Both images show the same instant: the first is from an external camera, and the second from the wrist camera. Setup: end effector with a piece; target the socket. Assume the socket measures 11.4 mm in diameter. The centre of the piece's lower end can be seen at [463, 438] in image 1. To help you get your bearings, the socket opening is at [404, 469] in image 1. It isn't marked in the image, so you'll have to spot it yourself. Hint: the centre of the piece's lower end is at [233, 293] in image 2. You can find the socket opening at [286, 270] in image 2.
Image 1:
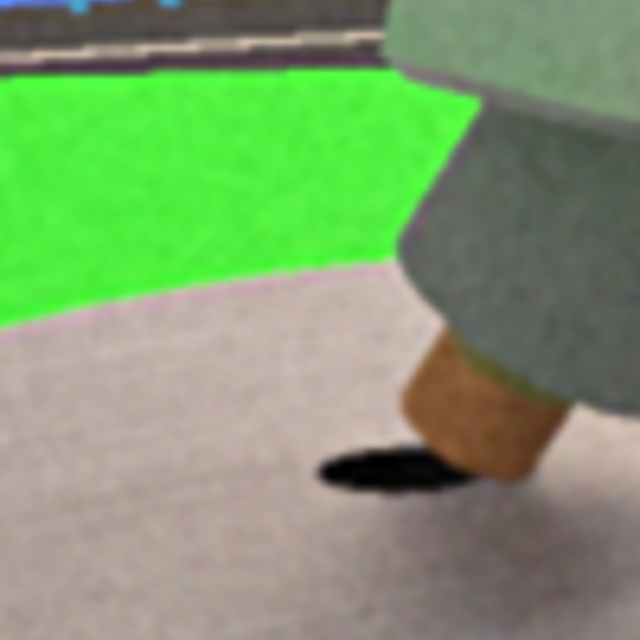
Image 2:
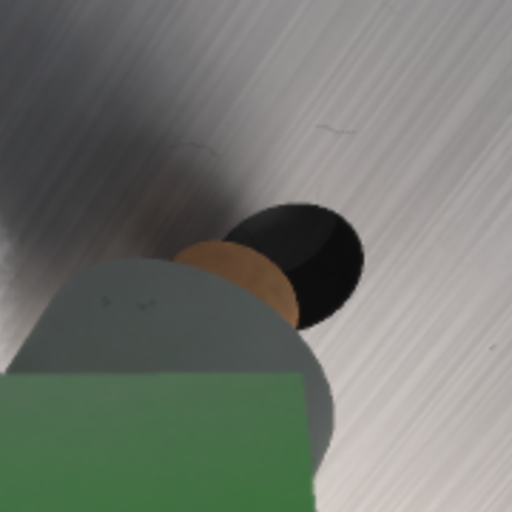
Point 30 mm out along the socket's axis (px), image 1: [396, 19]
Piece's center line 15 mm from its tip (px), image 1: [582, 252]
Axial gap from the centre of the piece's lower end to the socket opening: 3 mm
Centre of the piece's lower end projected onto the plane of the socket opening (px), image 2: [226, 273]
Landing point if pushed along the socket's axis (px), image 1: [464, 477]
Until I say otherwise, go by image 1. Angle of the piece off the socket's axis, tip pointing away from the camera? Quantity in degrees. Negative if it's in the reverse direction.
9
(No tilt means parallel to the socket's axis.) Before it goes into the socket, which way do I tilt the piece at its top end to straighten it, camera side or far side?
Far side
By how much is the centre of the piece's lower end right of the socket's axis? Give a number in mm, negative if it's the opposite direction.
4
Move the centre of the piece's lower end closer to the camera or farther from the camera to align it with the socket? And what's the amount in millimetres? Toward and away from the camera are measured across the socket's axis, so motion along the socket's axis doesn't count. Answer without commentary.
2 mm farther
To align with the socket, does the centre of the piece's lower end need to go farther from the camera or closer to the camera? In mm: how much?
2 mm farther
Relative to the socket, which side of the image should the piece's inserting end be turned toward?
Right
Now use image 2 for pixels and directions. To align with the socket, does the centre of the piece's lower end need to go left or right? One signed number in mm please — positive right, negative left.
4
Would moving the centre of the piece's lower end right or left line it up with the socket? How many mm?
4 mm right
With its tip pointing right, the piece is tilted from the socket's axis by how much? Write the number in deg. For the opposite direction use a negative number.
32
